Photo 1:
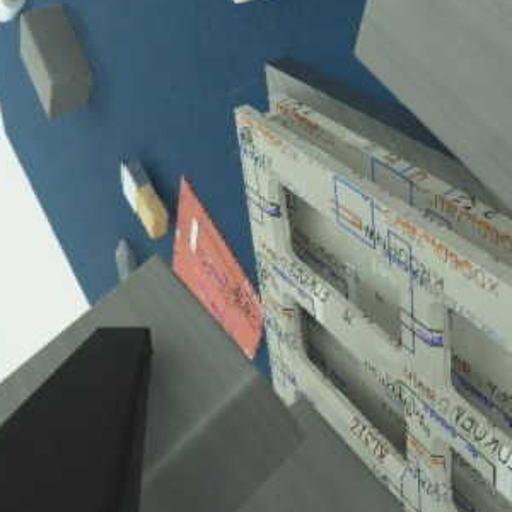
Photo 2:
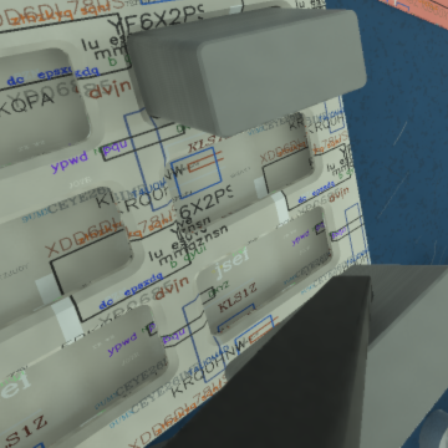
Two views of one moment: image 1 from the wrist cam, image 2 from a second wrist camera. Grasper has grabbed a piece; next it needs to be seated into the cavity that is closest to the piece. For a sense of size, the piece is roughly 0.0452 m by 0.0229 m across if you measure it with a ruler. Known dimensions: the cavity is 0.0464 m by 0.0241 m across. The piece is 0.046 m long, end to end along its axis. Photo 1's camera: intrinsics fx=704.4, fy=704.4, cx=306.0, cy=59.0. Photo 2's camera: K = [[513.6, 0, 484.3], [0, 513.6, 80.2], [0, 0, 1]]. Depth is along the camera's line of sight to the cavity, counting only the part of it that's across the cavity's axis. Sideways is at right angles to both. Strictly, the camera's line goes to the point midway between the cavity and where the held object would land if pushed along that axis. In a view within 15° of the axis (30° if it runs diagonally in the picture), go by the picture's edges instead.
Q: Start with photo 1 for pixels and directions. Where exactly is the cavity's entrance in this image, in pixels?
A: (328, 264)

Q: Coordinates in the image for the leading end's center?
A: (226, 336)

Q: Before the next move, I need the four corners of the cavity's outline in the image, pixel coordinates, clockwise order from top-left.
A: (270, 181), (392, 272), (397, 361), (280, 258)

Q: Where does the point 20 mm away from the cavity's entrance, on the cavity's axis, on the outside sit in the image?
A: (257, 303)

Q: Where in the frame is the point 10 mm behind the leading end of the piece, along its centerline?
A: (186, 373)

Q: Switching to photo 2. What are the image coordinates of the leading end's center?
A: (312, 343)

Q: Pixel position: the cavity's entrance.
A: (275, 268)

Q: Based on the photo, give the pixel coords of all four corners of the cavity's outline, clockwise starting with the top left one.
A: (196, 277), (326, 204), (337, 260), (216, 343)

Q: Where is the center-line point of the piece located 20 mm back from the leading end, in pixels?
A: (352, 351)

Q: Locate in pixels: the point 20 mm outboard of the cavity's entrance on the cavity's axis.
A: (312, 287)

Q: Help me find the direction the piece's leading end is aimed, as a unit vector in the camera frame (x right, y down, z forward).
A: [-0.74, 0.22, 0.64]

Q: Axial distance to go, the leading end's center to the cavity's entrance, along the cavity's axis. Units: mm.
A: 32.7 mm

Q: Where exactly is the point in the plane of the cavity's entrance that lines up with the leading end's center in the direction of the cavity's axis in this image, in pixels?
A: (250, 302)

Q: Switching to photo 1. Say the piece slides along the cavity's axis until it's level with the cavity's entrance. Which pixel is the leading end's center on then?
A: (354, 264)

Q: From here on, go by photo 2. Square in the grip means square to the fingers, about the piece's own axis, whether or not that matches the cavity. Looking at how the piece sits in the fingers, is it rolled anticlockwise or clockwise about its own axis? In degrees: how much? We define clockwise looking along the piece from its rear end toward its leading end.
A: 3.1° anticlockwise

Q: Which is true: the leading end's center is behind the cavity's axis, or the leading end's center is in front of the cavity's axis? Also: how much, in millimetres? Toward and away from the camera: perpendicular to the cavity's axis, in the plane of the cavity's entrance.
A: 0.2 mm in front

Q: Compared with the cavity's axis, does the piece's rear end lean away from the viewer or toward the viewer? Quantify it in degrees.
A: 16.3° toward

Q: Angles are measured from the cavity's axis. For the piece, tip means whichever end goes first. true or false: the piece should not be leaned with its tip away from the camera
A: true

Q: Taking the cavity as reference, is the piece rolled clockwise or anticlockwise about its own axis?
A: Anticlockwise

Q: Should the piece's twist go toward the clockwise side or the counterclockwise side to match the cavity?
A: clockwise

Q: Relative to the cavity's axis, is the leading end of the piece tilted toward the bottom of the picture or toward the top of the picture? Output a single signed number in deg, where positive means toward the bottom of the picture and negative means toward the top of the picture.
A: 10.3

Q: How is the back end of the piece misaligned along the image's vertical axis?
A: Tilted up

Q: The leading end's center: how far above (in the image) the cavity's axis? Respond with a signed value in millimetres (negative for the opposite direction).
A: -12.3

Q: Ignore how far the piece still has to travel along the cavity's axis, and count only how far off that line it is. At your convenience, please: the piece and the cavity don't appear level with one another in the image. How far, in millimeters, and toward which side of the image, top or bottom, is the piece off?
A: Toward the bottom, 12.3 mm
